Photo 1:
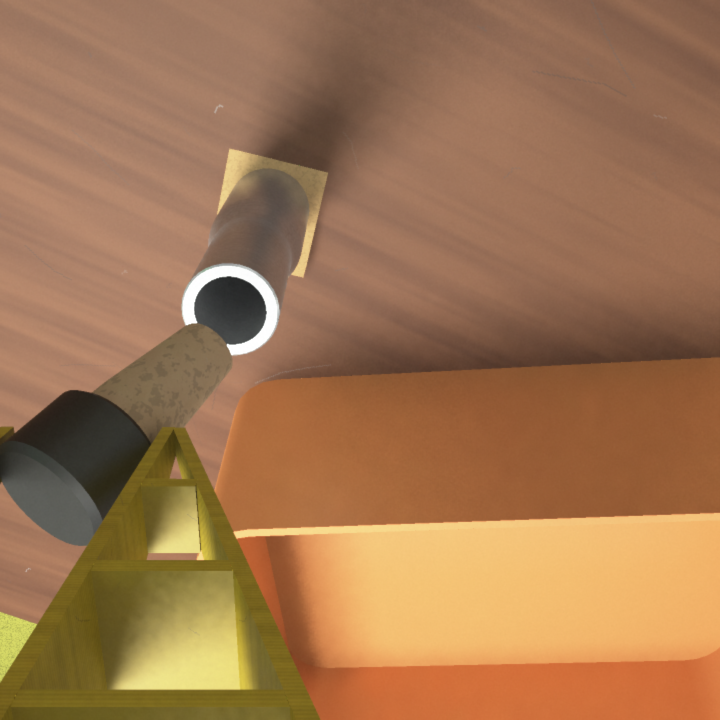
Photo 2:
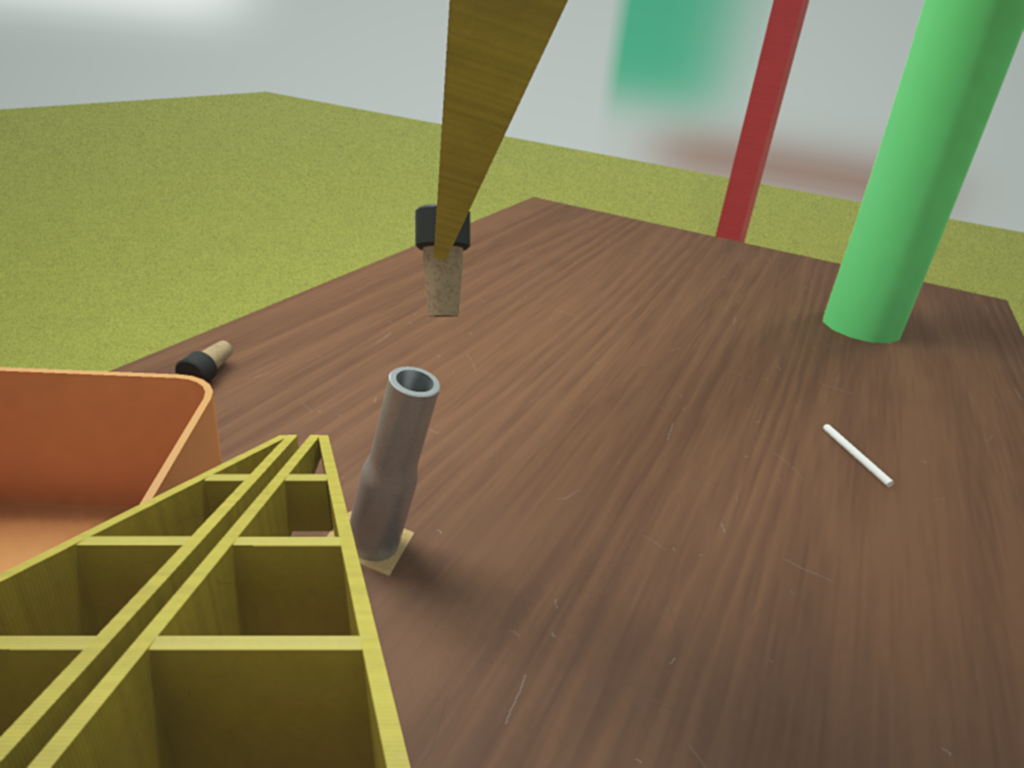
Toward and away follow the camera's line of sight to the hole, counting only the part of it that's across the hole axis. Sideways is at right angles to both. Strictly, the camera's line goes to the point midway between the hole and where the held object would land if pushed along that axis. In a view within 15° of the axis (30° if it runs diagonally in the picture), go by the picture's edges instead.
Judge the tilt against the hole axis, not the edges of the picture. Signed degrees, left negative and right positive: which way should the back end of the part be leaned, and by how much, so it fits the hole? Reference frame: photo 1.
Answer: +20°

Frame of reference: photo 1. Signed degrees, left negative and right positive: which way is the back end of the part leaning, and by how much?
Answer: -20°

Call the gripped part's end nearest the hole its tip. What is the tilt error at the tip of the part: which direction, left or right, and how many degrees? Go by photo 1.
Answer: Right, 20°

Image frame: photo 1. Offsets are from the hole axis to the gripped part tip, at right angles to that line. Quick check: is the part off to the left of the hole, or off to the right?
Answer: It's off to the left.

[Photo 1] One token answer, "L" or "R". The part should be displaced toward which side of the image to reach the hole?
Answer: R

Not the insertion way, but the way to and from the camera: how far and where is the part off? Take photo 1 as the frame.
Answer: 3.4 mm too close to the camera

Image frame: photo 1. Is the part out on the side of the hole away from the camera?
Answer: No

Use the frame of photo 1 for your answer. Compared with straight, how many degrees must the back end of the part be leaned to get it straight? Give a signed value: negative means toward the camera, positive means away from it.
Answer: -28°

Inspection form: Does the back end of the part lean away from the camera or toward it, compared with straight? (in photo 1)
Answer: The back end leans 28° away from the camera.
